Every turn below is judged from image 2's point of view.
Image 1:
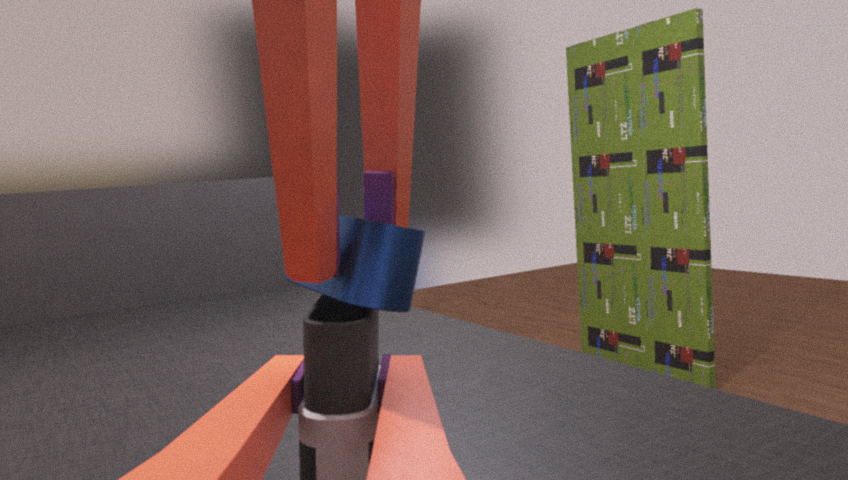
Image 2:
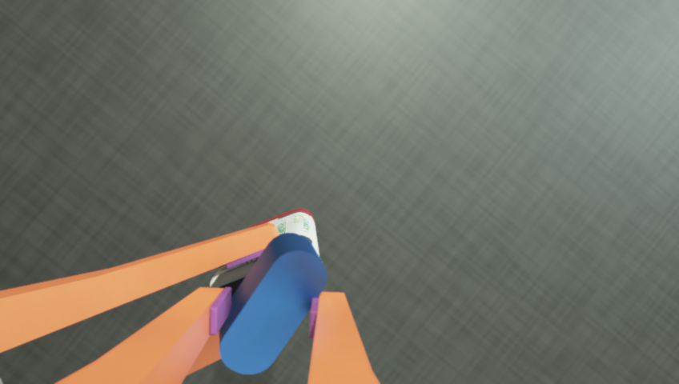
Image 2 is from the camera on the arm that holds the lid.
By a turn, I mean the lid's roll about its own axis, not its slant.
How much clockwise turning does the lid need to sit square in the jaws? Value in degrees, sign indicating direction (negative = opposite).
-32.9

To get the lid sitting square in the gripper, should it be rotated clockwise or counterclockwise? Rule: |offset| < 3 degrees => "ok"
counterclockwise
